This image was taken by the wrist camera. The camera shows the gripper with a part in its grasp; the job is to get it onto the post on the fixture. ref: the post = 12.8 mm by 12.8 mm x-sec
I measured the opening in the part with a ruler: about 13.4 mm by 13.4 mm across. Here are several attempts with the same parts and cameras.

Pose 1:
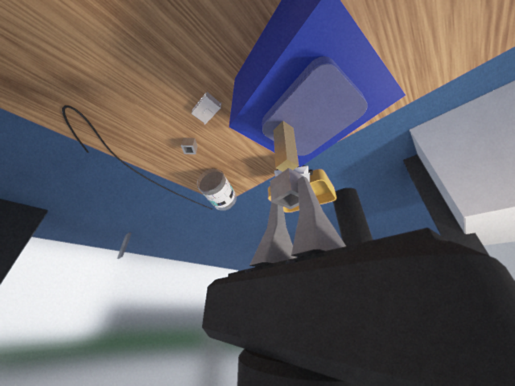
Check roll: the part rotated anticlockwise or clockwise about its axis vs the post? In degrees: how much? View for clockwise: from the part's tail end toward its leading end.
0 degrees

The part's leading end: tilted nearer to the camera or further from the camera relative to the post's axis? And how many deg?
0 degrees

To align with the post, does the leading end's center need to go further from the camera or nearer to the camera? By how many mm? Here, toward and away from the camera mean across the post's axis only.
0.0 mm

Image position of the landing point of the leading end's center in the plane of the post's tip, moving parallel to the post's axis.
(287, 167)

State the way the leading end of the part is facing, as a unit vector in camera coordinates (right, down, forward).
[0.01, -0.86, 0.51]

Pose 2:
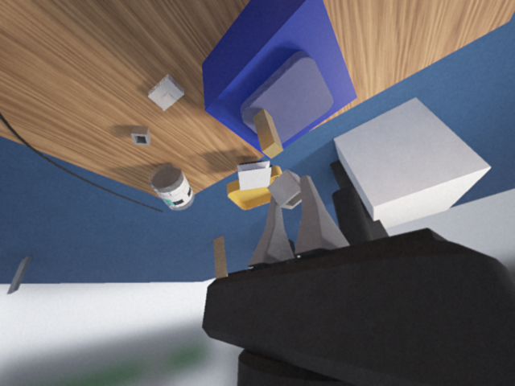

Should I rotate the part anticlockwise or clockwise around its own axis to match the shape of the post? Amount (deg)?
clockwise, 1 degree

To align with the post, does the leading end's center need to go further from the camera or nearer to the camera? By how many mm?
nearer, 3.8 mm

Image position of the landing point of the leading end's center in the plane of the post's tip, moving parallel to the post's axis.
(273, 153)

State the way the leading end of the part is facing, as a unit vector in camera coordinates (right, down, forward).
[-0.46, -0.76, 0.46]
